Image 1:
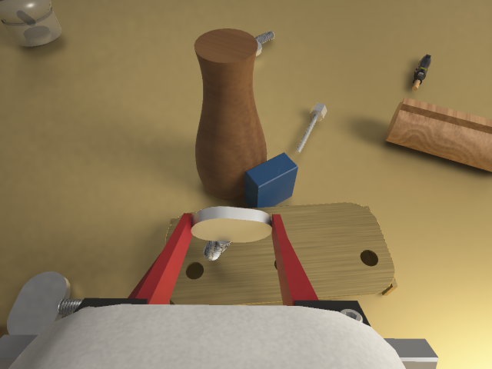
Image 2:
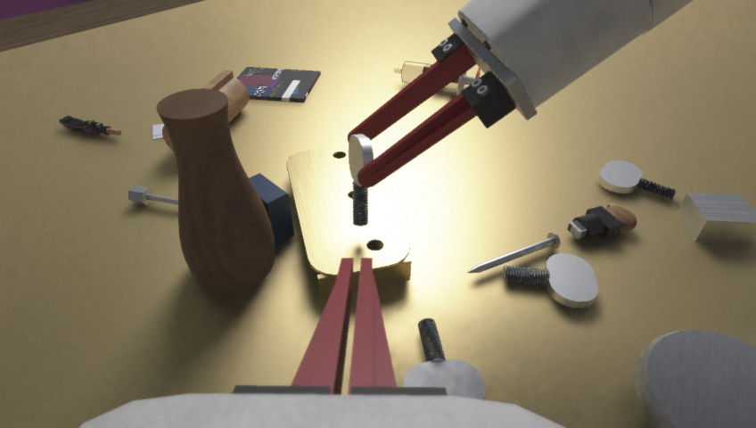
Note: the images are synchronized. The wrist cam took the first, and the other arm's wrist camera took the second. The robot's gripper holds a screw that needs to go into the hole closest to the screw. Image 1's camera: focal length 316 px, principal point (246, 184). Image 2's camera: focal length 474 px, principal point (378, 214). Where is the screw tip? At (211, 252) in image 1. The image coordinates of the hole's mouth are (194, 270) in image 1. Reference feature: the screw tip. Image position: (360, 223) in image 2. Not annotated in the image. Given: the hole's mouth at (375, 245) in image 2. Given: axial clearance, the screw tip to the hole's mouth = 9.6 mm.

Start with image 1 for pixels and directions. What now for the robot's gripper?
Swing the screw's upper end 17° left and 11° away from the camera, pivoting on its lower end. Move the screw 12 mm left and 4 mm toward the camera. Then guide it straight in.

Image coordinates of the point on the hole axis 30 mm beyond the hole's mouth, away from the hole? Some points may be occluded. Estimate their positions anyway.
(187, 248)

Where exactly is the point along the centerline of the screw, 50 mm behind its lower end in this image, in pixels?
(239, 216)

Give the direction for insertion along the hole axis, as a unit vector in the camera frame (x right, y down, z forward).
[-0.01, 0.60, 0.80]

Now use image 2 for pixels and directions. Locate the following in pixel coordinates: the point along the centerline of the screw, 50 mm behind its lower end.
(360, 141)

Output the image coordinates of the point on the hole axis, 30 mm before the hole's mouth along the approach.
(375, 205)

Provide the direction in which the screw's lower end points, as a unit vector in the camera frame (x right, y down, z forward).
[-0.01, 0.95, 0.32]

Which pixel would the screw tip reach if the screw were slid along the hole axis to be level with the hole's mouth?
(360, 235)

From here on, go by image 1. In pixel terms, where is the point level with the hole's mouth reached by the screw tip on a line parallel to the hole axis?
(212, 259)
